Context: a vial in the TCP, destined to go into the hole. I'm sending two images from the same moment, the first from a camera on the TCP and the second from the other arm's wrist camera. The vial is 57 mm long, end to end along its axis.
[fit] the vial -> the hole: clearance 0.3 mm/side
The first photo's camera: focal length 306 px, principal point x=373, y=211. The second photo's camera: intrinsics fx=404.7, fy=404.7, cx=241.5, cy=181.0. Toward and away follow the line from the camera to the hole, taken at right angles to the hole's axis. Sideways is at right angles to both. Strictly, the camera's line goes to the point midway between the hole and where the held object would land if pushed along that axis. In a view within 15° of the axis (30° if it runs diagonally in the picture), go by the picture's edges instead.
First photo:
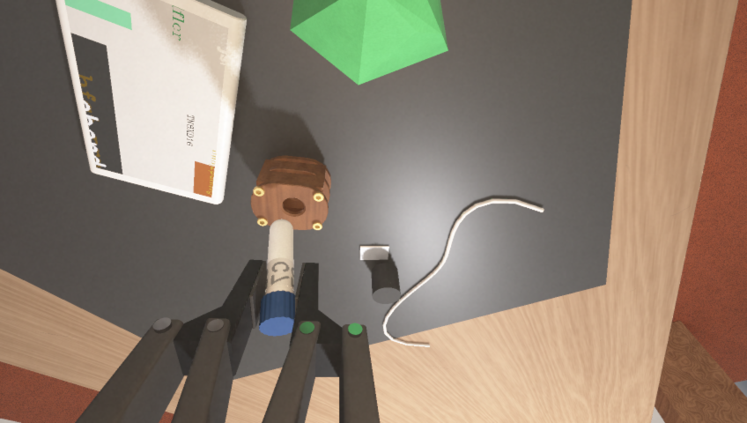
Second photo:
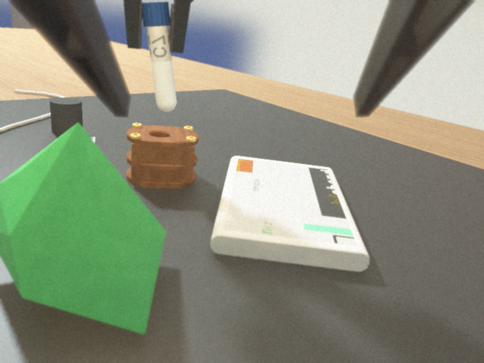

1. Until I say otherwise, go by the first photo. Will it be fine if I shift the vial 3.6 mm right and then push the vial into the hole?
Not yet. Swing the vial's tail end 9° left, pivoting on its tip. Then make that move, and push it straight in.
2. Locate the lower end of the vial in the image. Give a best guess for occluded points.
x=281, y=222
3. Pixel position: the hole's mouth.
x=293, y=207
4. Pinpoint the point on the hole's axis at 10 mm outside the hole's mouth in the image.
x=290, y=219
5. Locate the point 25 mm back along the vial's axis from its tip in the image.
x=280, y=260
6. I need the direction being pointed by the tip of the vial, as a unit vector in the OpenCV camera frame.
[-0.20, -0.66, 0.72]
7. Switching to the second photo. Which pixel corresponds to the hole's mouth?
x=160, y=133
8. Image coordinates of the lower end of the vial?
x=167, y=111
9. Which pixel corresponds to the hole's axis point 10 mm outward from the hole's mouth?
x=161, y=117
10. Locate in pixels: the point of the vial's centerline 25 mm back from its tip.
x=162, y=66
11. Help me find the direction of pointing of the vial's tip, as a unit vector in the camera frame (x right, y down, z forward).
[0.04, 0.91, 0.41]
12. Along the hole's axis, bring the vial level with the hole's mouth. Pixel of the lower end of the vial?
x=166, y=134
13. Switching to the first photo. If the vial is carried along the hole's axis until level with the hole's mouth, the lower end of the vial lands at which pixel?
x=286, y=205
